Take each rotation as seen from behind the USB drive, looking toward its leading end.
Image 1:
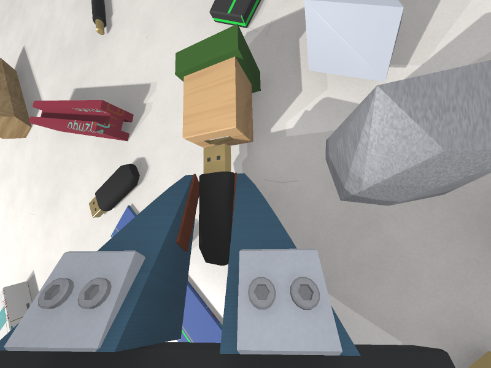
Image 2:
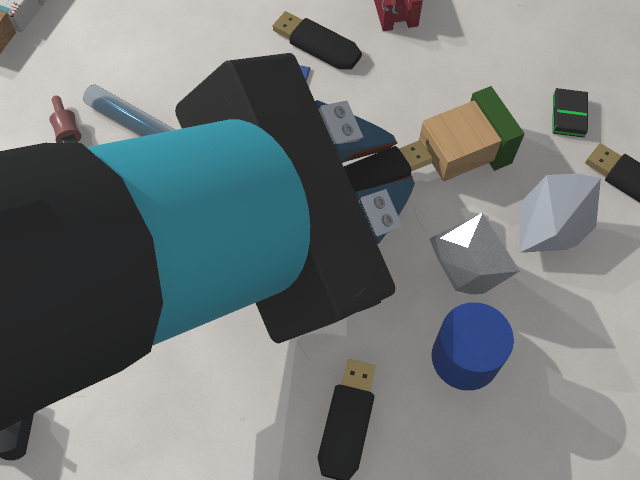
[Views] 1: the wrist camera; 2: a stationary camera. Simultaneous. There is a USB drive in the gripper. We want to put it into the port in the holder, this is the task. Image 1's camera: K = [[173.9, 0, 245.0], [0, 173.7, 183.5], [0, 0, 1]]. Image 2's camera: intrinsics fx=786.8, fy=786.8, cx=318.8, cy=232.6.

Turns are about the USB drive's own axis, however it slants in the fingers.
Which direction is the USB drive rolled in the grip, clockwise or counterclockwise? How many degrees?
Counterclockwise, 28°

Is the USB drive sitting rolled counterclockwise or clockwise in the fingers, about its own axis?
Counterclockwise

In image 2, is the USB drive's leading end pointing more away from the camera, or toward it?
Away
